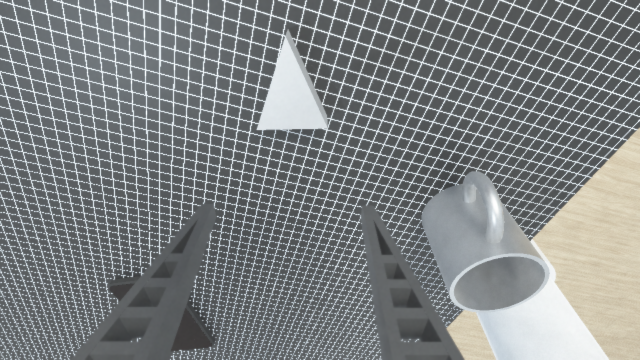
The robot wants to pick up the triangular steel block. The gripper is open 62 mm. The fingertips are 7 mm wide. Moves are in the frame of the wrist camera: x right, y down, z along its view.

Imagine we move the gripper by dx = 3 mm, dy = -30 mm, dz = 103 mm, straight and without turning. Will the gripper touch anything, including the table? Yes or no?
No

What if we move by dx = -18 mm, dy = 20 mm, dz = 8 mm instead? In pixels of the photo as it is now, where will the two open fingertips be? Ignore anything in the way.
(179, 254) and (318, 255)

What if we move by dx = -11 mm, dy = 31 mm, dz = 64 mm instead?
(231, 251) and (331, 251)

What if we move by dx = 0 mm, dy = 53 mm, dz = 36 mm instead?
(236, 303) and (352, 303)

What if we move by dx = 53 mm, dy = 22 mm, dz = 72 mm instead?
(332, 234) and (427, 235)
